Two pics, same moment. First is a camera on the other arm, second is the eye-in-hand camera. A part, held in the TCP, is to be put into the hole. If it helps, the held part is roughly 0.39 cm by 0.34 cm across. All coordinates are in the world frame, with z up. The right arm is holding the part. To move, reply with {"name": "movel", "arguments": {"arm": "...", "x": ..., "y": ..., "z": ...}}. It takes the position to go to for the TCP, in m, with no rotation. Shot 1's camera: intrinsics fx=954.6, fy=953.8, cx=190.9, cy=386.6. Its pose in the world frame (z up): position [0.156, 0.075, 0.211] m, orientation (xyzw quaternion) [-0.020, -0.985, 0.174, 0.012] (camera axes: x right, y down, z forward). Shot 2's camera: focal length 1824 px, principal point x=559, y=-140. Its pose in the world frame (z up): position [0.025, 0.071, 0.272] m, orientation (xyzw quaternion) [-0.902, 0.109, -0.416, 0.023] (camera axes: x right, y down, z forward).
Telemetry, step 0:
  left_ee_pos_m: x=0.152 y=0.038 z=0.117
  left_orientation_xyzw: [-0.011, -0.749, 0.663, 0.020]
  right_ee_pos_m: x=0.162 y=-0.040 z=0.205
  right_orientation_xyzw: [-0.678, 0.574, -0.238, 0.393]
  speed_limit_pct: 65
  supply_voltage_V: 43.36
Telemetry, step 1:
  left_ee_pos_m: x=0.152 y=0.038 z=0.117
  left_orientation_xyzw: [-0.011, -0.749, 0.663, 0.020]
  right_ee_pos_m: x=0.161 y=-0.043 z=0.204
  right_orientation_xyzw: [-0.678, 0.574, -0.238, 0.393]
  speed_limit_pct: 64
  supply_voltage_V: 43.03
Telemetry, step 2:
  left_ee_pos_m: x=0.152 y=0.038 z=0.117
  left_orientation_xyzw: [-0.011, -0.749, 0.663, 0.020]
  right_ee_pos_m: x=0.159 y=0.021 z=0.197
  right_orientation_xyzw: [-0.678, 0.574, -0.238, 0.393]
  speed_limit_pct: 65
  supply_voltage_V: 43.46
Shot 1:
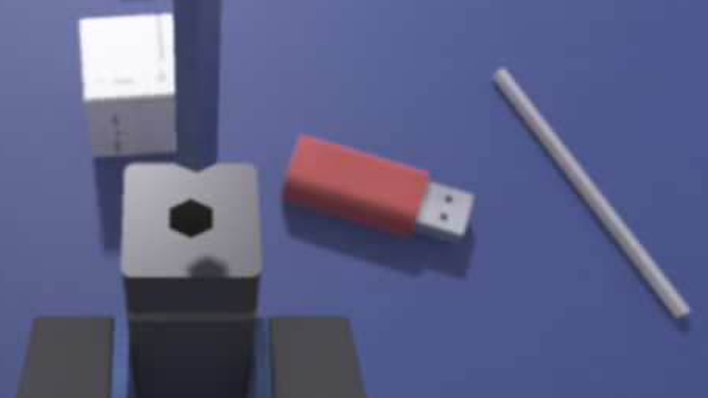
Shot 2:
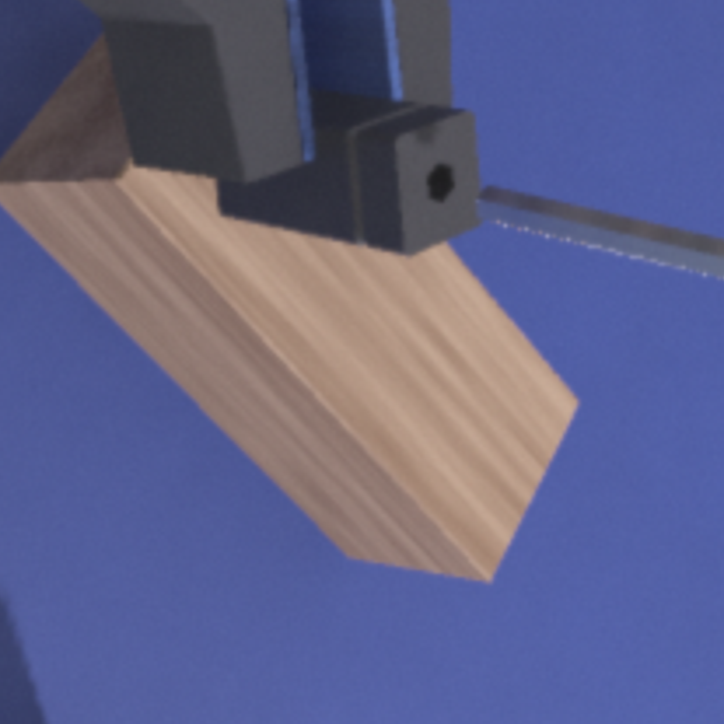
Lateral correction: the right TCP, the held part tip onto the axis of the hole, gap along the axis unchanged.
{"name": "movel", "arguments": {"arm": "right", "x": 0.159, "y": 0.022, "z": 0.197}}
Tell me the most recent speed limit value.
65%
